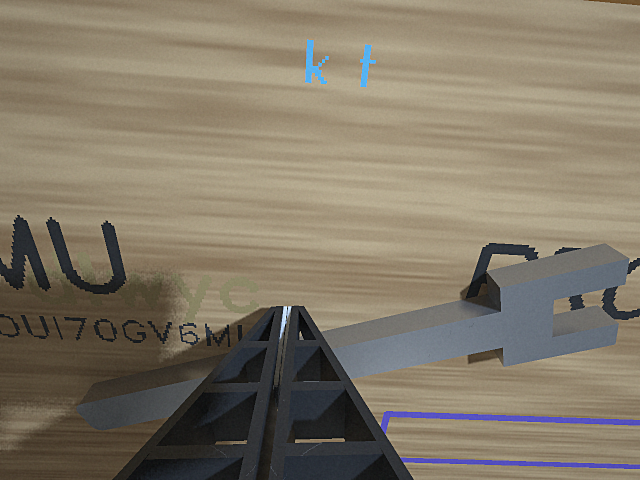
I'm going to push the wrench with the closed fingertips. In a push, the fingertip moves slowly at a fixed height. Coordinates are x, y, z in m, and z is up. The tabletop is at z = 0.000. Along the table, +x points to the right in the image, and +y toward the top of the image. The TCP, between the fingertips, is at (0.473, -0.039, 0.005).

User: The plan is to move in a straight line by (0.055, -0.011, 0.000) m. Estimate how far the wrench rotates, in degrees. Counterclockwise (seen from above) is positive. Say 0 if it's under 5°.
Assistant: -8

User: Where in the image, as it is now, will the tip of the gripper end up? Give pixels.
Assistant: (456, 339)

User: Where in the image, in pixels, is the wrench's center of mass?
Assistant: (351, 351)
